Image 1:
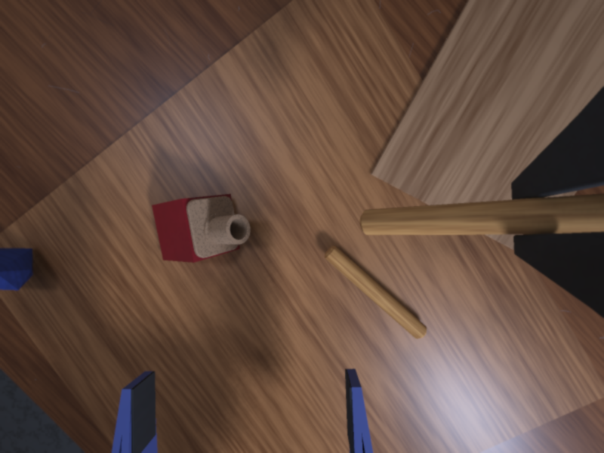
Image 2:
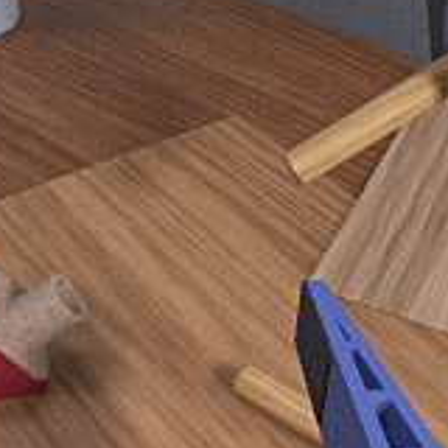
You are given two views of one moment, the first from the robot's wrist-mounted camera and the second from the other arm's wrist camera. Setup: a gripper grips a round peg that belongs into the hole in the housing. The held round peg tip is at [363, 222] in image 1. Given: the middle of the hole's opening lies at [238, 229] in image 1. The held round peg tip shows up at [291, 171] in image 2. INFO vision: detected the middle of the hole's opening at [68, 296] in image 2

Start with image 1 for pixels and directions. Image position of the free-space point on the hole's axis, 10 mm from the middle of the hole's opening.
[249, 228]
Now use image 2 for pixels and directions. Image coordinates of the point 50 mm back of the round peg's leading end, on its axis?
[439, 80]
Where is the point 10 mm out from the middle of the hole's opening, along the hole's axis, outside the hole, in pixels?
[94, 280]
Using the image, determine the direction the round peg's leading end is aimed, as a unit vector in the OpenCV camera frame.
[-0.80, 0.48, 0.36]
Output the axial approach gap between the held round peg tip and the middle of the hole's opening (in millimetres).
77.5 mm
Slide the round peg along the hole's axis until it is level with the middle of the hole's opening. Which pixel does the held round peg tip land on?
[78, 307]
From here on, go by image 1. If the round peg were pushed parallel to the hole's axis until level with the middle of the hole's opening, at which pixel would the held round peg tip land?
[245, 229]
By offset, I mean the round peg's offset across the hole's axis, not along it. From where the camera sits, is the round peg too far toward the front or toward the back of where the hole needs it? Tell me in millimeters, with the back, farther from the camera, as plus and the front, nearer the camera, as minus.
+4.9 mm
